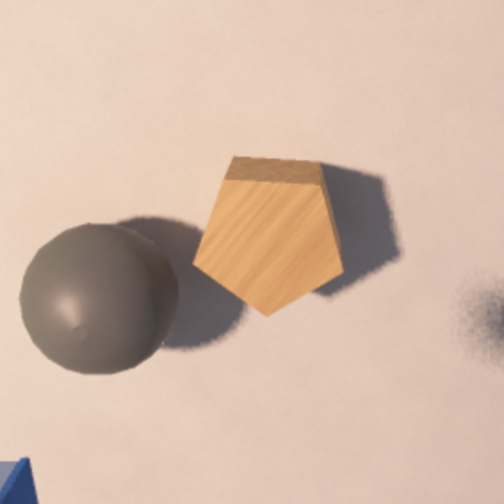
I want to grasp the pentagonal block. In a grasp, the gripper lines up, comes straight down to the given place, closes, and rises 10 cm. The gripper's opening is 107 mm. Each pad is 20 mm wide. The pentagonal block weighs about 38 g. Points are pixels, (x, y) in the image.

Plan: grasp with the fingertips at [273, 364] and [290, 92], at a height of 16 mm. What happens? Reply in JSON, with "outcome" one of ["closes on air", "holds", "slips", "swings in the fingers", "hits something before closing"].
{"outcome": "holds"}
